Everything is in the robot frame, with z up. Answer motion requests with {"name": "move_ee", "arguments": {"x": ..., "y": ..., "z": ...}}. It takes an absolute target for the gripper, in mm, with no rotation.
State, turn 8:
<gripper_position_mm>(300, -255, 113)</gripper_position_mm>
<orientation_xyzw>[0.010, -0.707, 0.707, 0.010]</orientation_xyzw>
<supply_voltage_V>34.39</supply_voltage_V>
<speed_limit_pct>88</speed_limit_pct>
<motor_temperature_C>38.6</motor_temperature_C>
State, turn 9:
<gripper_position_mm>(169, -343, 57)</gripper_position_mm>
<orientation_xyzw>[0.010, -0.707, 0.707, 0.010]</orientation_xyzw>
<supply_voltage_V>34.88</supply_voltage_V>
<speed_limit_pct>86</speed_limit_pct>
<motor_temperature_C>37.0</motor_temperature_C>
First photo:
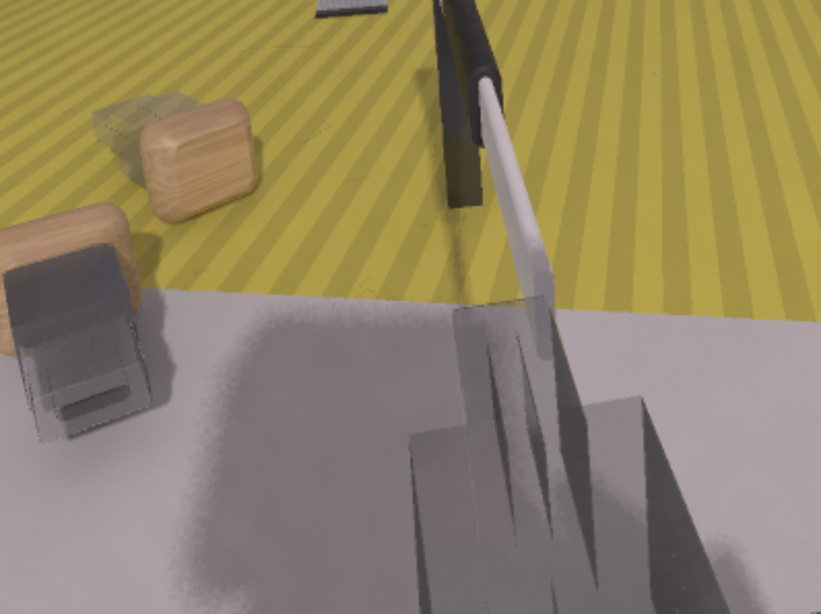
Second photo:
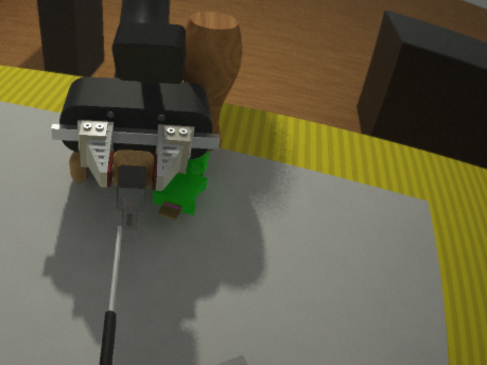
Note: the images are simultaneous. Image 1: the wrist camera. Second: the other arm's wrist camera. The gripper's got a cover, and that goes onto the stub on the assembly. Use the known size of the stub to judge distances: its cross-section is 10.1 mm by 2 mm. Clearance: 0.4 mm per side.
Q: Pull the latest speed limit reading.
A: 86%
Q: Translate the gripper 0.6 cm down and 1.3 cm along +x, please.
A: {"name": "move_ee", "arguments": {"x": 182, "y": -343, "z": 51}}
